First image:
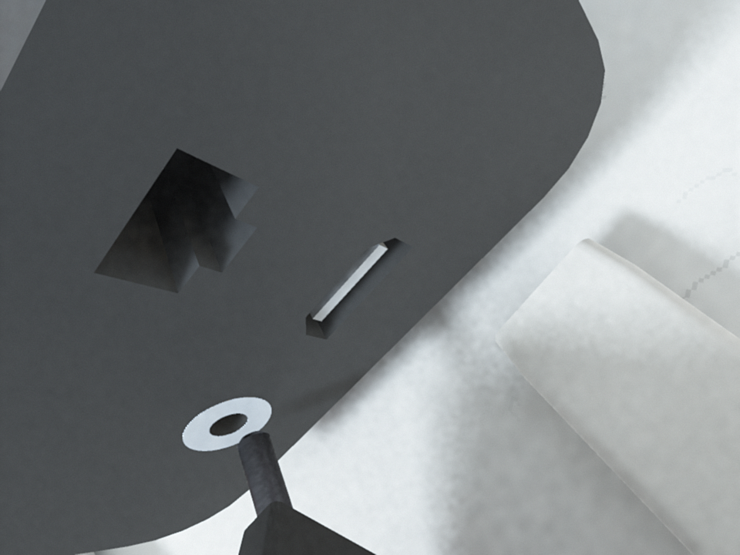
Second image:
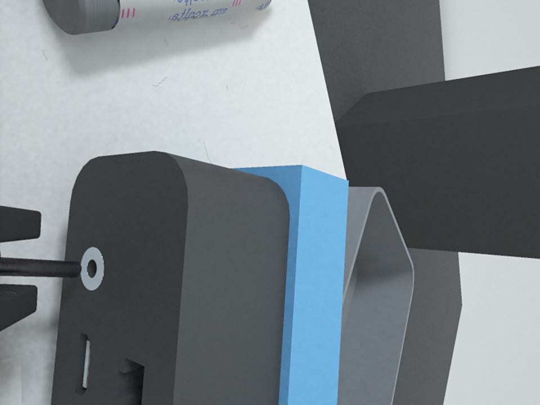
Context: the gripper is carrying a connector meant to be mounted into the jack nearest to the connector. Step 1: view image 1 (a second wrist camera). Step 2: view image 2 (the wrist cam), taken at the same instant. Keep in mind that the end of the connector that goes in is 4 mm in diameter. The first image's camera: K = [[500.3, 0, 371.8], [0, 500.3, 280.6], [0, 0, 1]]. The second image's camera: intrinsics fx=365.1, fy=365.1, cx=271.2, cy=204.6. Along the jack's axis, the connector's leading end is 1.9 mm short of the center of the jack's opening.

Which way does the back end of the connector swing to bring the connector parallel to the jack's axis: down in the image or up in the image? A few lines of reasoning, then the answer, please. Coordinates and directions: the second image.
Tip at (78, 269)
10 mm back along its center line: (34, 267)
If it were straight, that would be at (34, 272)
The difference has a component of 4.6 px up in the image
At about 4.46 px/mm, that's 4.6 / 4.46 = 1.0 mm
Its back end leans asin(1.0 / 10) = 6° that way, so its tip points down in the image
Final answer: down
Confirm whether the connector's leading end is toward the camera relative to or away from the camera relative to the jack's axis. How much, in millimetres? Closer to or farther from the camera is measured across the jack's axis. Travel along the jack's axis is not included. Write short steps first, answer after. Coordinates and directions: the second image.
The second image: tip at (78, 269), jack at (92, 268)
The first image: tip at (252, 436), jack at (228, 424)
Let g be the gap along the axis, d the offset away from the second image's camera, and s the offset downward in the second image
s ≈ 0.1 mm
In the second image it looks 2.9 mm out along the axis: 0.87 g + 0.49 d = 2.9
In the first image it looks 2.1 mm across the axis (right is positive): 0.84 d + 0.55 s = 2.1
Solving: g = 2.0 mm, d = 2.4 mm
Final answer: away, 2.4 mm
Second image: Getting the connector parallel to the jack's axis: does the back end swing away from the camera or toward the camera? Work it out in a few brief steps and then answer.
If it were straight, the connector would be seen about 62° from end-on
It's seen about 64° from end-on
Its back end leans 64 - 62 = 2° away from the camera, so its tip points toward the camera
Final answer: toward
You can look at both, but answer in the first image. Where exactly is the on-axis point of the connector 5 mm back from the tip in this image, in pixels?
(264, 475)
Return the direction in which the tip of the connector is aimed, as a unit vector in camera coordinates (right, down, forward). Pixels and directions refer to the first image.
[-0.40, -0.75, 0.52]
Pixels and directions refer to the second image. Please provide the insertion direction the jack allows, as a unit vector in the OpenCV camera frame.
[0.57, 0.08, 0.82]
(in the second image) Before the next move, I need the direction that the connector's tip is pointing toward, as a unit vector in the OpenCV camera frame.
[0.60, 0.18, 0.78]
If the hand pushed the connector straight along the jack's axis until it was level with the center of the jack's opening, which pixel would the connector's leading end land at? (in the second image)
(86, 269)
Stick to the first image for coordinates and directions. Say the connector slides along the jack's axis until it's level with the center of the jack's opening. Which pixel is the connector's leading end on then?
(247, 422)
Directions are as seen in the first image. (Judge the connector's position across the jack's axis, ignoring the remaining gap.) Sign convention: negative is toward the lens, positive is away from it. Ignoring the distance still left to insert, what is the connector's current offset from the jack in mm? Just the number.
1.4
